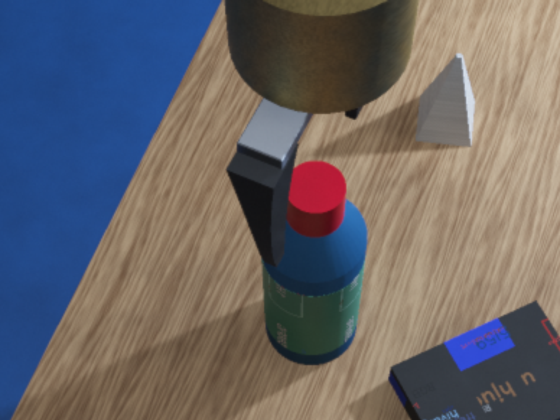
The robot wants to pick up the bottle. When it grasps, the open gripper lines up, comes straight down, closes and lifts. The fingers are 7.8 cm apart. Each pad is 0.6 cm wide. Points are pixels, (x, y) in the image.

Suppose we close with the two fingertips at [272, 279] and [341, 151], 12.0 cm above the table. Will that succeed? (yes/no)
yes
